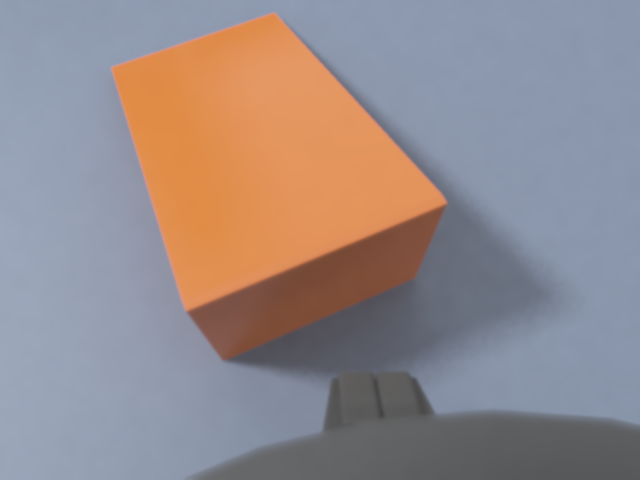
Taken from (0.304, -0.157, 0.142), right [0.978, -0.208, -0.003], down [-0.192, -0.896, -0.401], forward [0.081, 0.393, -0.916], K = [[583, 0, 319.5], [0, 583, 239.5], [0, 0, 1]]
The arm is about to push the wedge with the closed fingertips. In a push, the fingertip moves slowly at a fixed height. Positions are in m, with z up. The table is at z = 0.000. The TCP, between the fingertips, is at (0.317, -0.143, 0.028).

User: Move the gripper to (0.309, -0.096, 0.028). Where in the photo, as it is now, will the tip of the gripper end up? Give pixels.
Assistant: (290, 194)

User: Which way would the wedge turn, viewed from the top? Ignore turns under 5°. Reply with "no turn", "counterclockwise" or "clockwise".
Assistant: no turn

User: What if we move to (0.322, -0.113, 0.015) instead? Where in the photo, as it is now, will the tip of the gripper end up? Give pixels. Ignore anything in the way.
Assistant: (359, 274)

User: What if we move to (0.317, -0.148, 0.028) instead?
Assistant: (380, 428)

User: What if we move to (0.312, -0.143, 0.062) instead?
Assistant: (359, 368)

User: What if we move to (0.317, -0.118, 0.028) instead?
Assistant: (344, 279)
